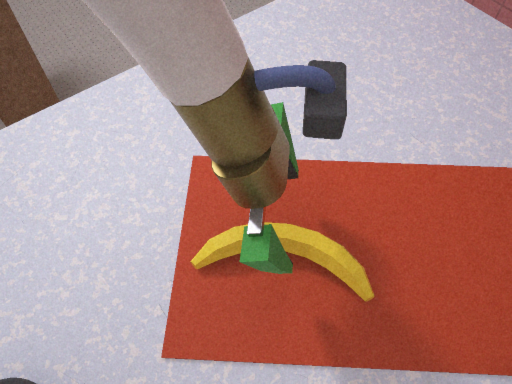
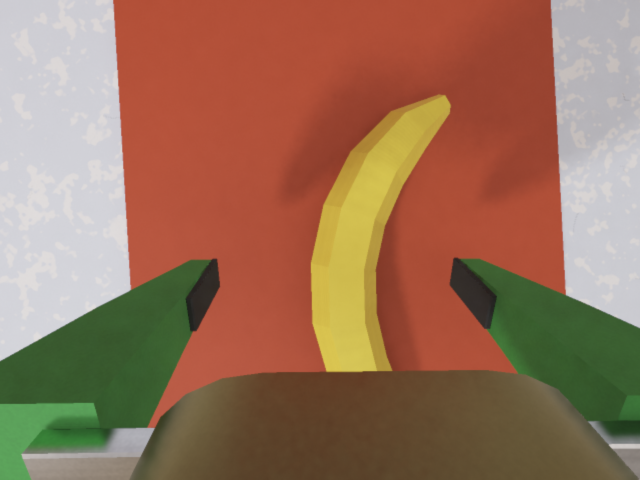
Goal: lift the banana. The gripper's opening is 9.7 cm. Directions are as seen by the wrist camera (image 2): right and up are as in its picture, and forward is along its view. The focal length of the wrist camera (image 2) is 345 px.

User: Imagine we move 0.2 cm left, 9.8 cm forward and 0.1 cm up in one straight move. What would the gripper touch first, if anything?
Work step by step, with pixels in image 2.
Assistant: Path of the gripper's tip: (335, 271) to (326, 258)
Height above the table: 4.3 cm to -5.5 cm
After 4.2 cm, a finger hits the table at (421, 274).
Answer: The table

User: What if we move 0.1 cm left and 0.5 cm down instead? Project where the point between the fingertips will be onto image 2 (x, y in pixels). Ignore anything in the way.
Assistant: (333, 283)

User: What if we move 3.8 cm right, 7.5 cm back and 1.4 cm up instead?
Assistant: (540, 238)

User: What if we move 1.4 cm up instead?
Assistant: (335, 239)
